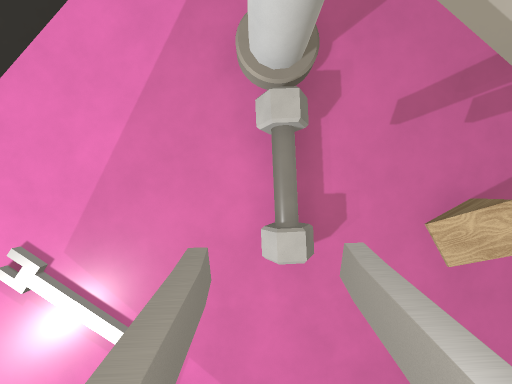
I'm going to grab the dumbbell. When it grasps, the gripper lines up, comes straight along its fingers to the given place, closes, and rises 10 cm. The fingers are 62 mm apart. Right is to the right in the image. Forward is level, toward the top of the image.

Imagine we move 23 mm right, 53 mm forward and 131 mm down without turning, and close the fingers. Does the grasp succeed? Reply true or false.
true

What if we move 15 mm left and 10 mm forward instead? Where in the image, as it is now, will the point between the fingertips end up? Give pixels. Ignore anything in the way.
[243, 242]

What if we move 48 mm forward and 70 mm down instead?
[266, 172]

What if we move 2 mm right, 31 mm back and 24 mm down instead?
[274, 302]

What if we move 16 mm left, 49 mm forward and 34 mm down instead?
[244, 166]

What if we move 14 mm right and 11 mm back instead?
[305, 285]

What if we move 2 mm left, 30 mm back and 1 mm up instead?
[271, 327]

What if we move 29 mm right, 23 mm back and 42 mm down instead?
[312, 276]

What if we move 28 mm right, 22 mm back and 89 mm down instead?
[297, 254]
